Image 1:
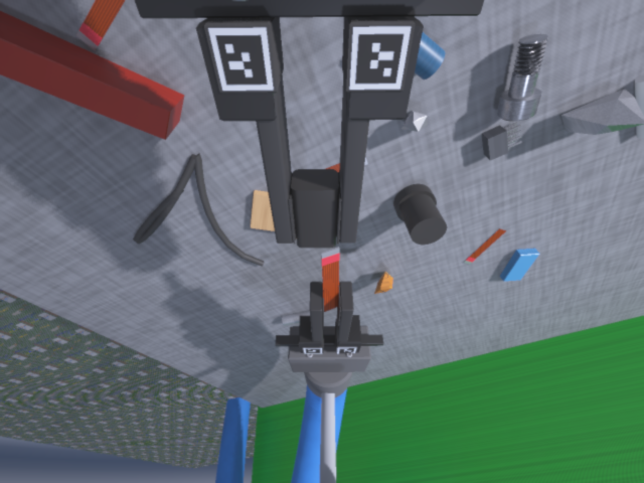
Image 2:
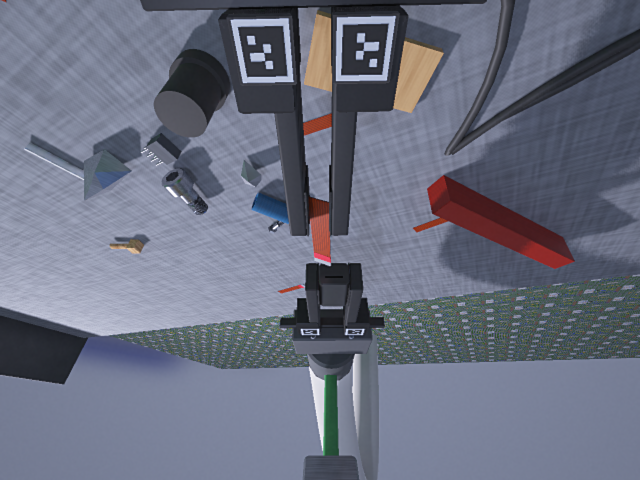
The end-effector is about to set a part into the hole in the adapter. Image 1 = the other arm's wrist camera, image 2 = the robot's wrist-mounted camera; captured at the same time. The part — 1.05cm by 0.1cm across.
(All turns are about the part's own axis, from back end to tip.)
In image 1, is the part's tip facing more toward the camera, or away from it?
toward
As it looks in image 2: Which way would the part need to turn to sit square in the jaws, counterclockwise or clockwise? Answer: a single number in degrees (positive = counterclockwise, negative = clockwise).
23
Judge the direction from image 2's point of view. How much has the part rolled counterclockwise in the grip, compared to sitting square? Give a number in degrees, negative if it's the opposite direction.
-23
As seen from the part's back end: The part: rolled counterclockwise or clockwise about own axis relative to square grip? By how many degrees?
23° clockwise
